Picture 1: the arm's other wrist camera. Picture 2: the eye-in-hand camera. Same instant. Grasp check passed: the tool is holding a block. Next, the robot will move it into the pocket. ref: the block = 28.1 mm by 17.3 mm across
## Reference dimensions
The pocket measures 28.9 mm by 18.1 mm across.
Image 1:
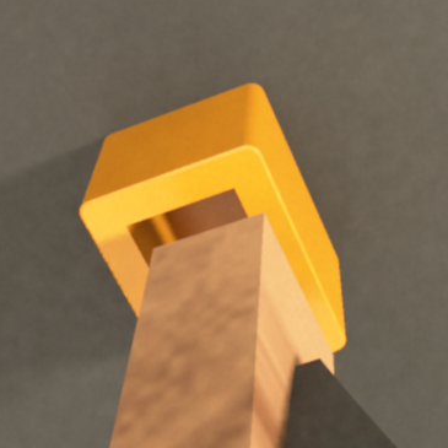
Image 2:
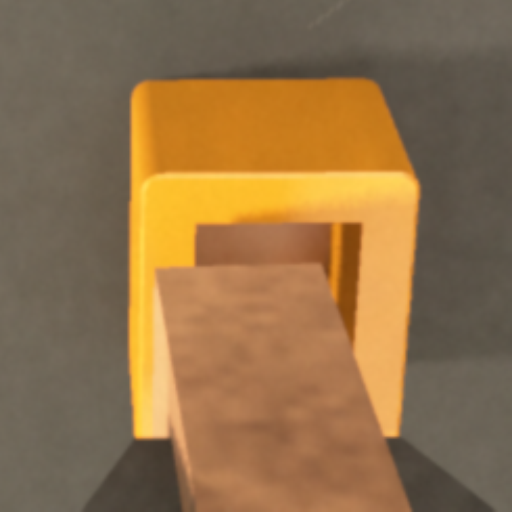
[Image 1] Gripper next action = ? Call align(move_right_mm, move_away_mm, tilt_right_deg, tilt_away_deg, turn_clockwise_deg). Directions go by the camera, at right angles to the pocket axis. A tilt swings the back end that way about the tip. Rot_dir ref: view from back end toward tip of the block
align(-4.7, 2.3, 1, -3, 0)

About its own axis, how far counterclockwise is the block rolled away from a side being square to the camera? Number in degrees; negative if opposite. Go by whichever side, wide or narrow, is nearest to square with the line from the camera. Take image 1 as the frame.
+26.2

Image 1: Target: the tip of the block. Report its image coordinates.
(246, 301)

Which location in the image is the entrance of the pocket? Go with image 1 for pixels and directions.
(217, 280)

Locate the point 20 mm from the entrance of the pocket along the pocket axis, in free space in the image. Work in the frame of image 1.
(209, 361)

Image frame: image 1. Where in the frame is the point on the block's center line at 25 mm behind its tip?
(236, 423)

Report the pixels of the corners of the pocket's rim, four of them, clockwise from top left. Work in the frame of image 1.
(125, 225), (234, 187), (303, 332), (201, 364)

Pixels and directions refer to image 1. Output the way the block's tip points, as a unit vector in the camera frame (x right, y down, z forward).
[0.02, -0.50, 0.87]

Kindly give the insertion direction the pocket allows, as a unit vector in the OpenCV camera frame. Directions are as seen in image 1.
[0.00, -0.45, 0.89]

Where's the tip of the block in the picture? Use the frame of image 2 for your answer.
(233, 380)

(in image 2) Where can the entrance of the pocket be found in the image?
(273, 336)

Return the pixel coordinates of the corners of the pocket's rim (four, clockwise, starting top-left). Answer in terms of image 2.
(195, 223), (363, 222), (347, 443), (189, 444)

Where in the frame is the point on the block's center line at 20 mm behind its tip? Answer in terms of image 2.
(261, 496)

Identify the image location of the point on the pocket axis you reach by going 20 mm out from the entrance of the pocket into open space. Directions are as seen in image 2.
(296, 449)

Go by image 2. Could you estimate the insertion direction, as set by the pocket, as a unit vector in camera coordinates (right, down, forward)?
[0.01, -0.39, 0.92]

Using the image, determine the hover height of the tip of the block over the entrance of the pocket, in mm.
8 mm

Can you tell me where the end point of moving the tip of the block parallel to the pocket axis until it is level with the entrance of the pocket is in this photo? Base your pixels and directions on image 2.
(226, 336)

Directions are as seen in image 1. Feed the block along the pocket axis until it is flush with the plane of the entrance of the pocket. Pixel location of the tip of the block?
(247, 270)
